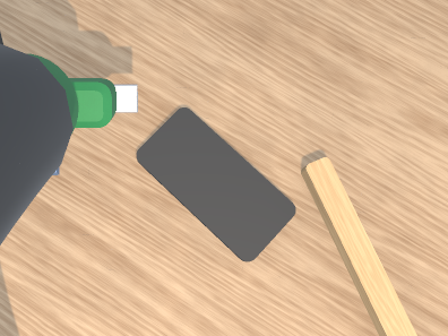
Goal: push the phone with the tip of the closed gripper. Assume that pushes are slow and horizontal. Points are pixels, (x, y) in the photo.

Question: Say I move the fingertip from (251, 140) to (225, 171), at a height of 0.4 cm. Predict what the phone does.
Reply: It slides along with almost no turn.
